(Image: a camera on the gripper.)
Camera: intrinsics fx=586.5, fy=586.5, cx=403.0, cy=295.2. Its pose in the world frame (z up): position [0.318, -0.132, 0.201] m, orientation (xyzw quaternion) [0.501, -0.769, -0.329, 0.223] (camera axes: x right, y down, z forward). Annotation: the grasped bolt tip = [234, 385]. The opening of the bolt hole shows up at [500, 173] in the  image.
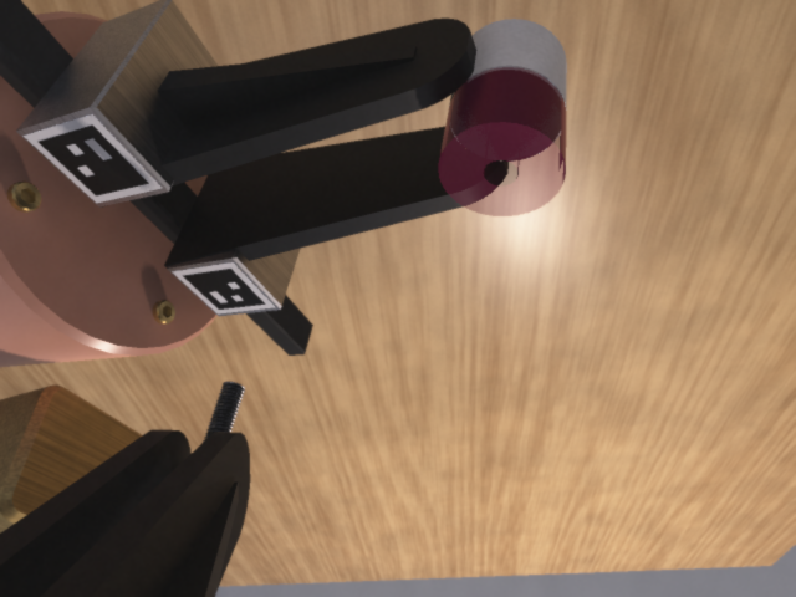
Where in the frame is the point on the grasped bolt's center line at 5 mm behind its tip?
[225, 412]

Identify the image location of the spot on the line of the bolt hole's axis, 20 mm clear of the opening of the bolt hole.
[489, 290]

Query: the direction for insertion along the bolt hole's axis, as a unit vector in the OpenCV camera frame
[0.16, -0.81, 0.56]

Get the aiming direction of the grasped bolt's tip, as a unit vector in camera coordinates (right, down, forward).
[0.16, -0.84, 0.52]

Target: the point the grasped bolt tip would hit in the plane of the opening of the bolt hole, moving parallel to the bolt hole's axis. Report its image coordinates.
[270, 284]

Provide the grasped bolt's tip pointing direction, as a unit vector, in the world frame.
[0.11, -0.24, -0.97]

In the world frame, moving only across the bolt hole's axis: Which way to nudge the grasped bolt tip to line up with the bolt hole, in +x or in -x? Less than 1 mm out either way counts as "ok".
+x

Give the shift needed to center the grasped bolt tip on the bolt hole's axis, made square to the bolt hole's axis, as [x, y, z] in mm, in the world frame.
[15.4, -49.3, 12.1]

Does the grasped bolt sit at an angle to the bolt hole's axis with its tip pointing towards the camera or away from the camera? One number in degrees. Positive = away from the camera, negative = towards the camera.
-3

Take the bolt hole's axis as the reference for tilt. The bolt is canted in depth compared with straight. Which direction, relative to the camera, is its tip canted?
Toward the camera

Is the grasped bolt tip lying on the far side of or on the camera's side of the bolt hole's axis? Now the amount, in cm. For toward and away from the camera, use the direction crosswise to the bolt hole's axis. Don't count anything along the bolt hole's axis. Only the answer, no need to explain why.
Far side, 4.28 cm

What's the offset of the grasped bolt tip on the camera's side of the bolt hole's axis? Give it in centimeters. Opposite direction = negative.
-4.28

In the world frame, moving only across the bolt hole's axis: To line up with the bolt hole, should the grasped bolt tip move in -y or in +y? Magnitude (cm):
-y, 4.93 cm

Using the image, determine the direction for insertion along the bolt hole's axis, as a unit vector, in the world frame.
[0.07, -0.22, -0.97]

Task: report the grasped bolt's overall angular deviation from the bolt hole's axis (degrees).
3 degrees
